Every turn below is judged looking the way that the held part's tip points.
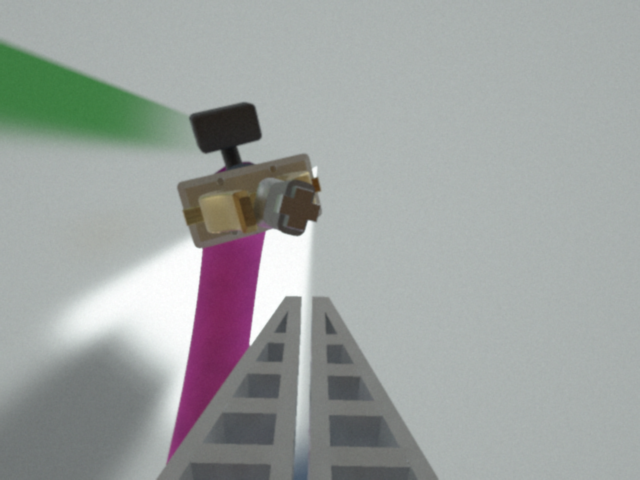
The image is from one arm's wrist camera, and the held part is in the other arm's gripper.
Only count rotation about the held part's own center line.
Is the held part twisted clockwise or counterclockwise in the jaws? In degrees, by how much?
counterclockwise, 29°

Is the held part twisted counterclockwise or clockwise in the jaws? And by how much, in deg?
counterclockwise, 29°
